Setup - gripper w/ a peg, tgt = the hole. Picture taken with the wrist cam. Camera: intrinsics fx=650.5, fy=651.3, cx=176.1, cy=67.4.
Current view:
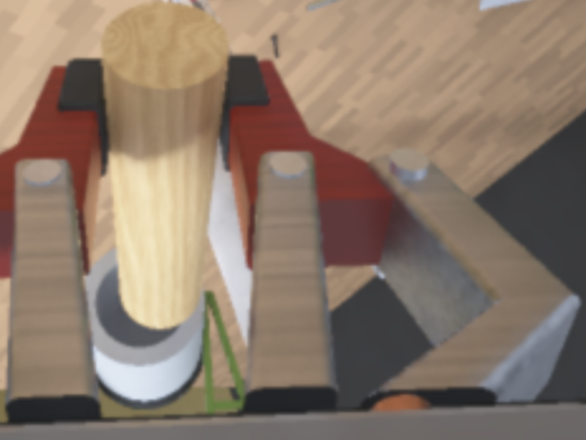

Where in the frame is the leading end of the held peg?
(160, 288)
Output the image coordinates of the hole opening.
(141, 300)
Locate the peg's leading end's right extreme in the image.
(200, 284)
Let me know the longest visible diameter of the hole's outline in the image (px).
93 px
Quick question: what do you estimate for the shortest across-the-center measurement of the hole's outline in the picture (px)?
89 px
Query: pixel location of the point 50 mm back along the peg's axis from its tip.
(163, 155)
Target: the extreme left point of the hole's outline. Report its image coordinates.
(95, 304)
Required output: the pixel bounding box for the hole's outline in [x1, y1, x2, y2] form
[95, 256, 187, 347]
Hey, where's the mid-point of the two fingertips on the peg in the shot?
(163, 91)
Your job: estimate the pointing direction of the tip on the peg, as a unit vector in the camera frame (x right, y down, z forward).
[-0.03, 0.70, 0.71]
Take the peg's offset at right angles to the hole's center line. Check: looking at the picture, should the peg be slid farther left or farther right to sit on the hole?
Farther left
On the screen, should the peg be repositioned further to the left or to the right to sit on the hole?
It should be repositioned further to the left.
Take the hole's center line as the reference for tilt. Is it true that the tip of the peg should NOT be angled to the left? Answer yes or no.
yes
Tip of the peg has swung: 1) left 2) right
1
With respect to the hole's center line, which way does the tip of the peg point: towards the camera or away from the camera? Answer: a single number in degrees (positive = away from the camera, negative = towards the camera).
-3
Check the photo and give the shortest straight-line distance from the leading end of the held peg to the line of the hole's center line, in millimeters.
4.8 mm
